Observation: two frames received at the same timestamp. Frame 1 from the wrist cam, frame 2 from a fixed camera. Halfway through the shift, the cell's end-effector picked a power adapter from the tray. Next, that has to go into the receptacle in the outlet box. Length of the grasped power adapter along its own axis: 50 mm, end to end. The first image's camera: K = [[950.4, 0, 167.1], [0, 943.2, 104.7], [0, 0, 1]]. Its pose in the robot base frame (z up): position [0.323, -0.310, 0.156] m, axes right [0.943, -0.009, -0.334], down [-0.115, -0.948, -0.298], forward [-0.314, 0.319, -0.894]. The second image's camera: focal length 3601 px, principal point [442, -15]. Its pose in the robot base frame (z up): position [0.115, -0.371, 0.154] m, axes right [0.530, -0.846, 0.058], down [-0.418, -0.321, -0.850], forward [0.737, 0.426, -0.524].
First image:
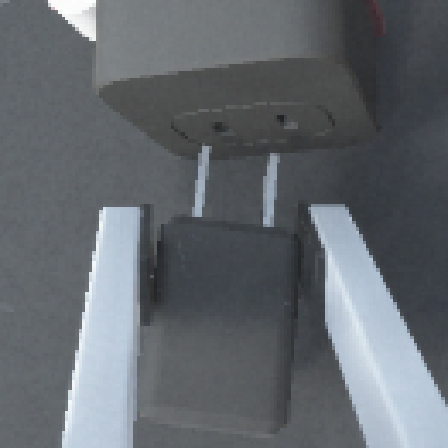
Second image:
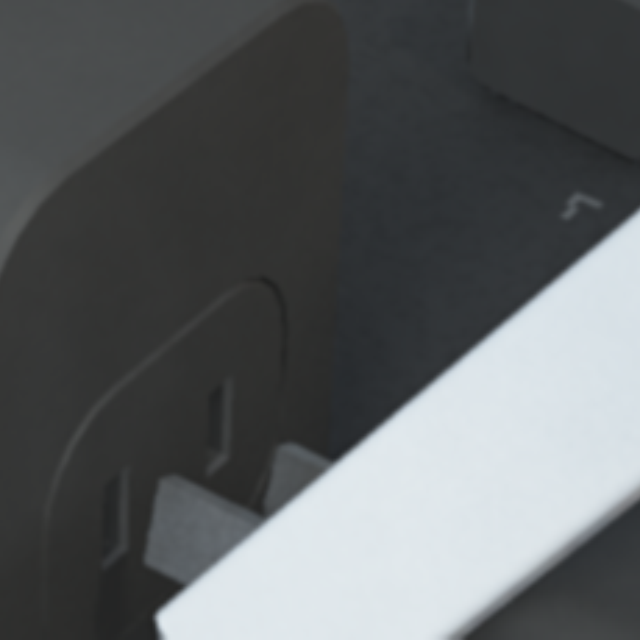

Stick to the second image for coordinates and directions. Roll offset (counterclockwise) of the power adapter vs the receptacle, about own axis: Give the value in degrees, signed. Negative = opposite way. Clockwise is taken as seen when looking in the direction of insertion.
-19

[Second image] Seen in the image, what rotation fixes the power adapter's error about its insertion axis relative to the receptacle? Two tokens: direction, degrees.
anticlockwise 19

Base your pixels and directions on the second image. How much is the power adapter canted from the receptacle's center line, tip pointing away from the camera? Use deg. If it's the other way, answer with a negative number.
+8

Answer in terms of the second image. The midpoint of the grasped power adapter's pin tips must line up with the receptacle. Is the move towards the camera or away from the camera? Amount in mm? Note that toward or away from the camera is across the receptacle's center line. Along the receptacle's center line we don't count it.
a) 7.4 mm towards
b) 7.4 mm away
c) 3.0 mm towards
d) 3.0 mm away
d

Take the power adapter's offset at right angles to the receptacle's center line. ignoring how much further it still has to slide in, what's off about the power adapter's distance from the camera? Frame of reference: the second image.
it's too close
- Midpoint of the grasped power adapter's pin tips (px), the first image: [239, 152]
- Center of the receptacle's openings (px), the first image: [253, 125]
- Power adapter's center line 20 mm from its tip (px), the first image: [227, 256]
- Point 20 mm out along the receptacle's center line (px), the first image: [257, 228]
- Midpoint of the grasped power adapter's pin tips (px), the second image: [215, 499]
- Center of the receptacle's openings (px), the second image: [168, 471]
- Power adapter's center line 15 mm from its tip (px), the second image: [379, 581]
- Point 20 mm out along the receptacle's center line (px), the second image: [403, 580]
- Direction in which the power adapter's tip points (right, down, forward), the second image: [-0.78, -0.29, 0.55]
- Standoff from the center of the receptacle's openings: 5.8 mm
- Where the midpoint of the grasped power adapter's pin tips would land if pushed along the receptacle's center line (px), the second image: [148, 469]
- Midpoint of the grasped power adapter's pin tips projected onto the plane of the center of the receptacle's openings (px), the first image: [238, 123]

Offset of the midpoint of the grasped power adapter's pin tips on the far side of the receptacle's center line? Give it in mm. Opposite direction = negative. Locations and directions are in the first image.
-1.2

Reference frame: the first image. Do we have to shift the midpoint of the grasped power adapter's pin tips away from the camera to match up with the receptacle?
Yes

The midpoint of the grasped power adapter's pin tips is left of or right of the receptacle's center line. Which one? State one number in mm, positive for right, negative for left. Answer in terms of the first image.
-2.8

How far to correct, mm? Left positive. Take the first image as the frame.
-2.8 mm
